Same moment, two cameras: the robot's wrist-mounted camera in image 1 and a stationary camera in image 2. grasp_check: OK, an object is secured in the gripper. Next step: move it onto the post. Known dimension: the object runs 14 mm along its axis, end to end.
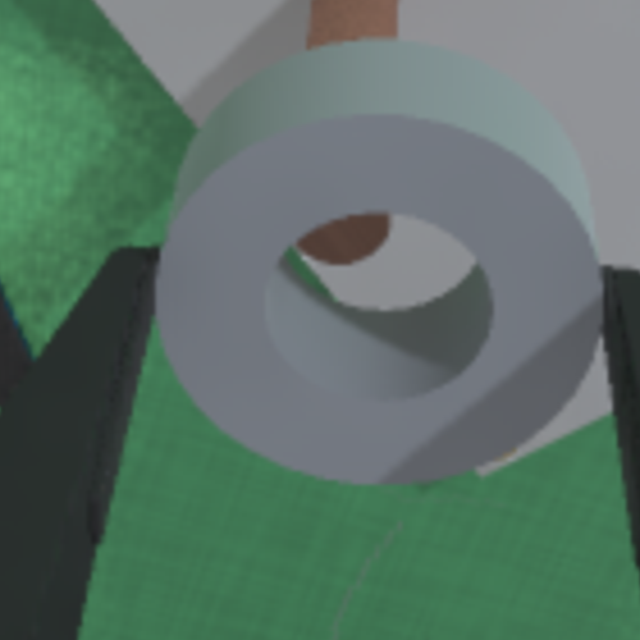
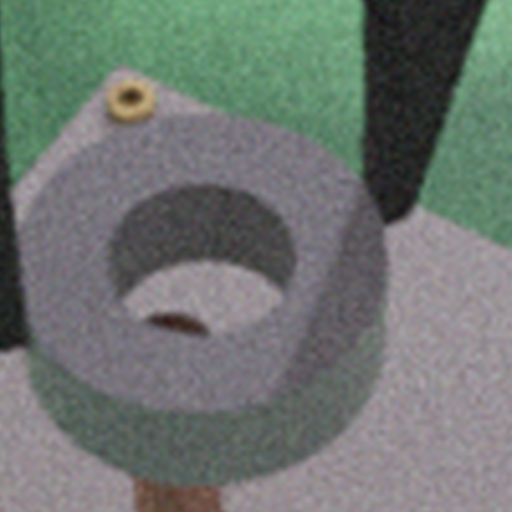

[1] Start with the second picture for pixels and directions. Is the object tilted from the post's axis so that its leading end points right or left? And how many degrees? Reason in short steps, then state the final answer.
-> Leading end at (204, 336)
10 mm back along its center line: (202, 280)
If it were straight, that would be at (201, 280)
The difference has a component of 0.4 px right
At about 9.38 px/mm, that's 0.4 / 9.38 = 0.0 mm
Its rear end leans asin(0.0 / 10) = 0° that way
Answer: 0 degrees
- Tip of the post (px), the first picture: (337, 220)
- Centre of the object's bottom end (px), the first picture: (381, 222)
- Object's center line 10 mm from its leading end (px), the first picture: (379, 283)
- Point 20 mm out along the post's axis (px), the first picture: (326, 347)
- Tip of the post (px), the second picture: (168, 350)
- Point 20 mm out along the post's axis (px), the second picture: (160, 238)
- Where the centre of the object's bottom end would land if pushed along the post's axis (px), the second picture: (204, 337)
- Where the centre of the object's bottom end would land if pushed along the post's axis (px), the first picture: (381, 221)
